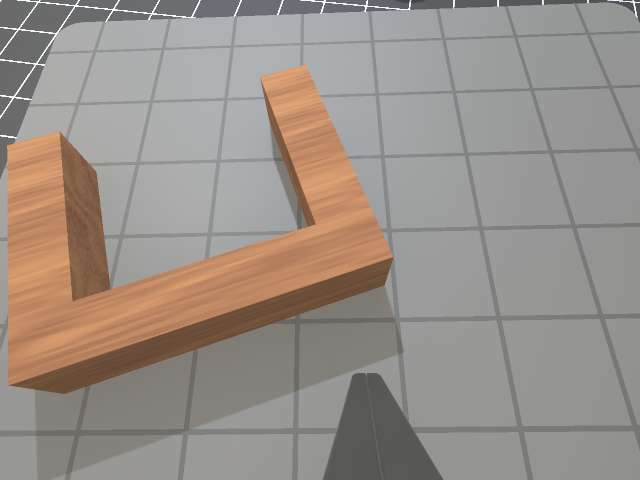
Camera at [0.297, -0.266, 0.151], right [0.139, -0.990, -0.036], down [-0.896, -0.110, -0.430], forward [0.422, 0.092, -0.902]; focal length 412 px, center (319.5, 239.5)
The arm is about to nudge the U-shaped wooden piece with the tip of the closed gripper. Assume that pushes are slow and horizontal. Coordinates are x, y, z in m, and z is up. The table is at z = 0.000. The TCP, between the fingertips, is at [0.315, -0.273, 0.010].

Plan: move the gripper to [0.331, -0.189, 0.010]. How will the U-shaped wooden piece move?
It slides, and turns clockwise by about 15° (seen from above).
